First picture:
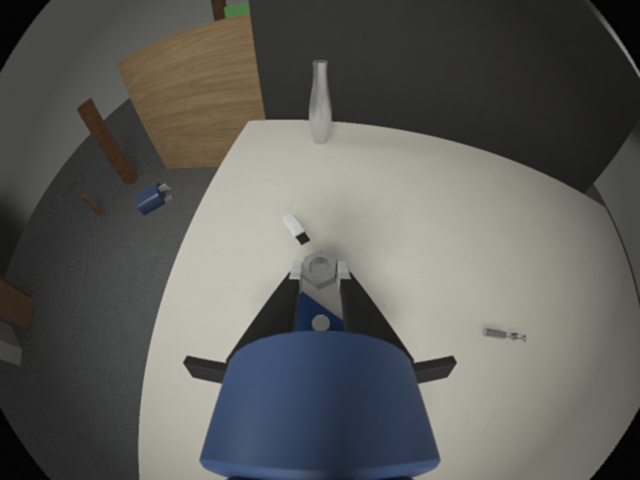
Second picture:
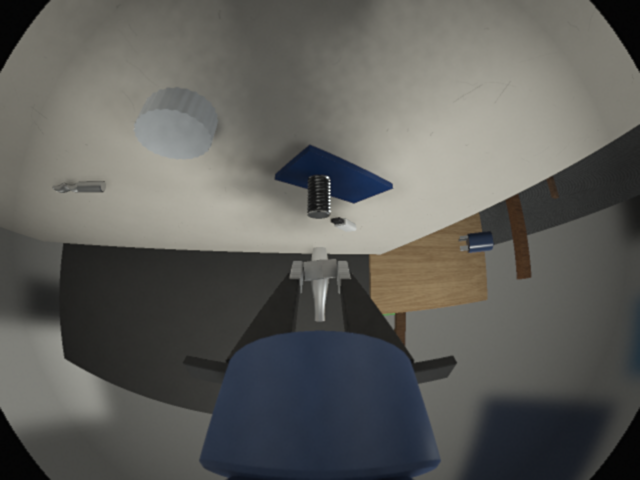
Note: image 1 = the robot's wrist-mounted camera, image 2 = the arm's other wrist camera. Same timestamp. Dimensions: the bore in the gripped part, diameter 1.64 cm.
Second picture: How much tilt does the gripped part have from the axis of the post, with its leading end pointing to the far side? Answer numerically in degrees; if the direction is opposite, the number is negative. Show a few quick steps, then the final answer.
If it were straight, the gripped part would be seen about 84° from end-on
It's seen about 84° from end-on
Its tail end leans 84 - 84 = 0°
=> 0
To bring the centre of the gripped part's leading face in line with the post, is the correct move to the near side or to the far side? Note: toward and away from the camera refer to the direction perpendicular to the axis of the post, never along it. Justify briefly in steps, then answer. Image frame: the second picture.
Leading end at [318, 261], post at [318, 215]
Gap along the axis ≈ 26.6 mm
Pushed straight on, it lands at [318, 229]
Its miss has a component of 14.0 px to the far side
Scale that way ≈ 0.38 px/mm
Offset = 14.0 / 0.38 = 36.8 mm
=> near side
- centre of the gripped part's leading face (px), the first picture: [321, 273]
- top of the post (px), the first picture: [320, 323]
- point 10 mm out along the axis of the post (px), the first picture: [320, 321]
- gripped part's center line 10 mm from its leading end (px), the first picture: [319, 268]
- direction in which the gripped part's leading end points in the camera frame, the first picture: [0.11, 0.51, 0.85]
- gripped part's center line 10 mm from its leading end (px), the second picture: [320, 274]
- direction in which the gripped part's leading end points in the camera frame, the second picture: [-0.11, -0.97, 0.21]
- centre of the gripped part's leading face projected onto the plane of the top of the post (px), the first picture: [321, 283]
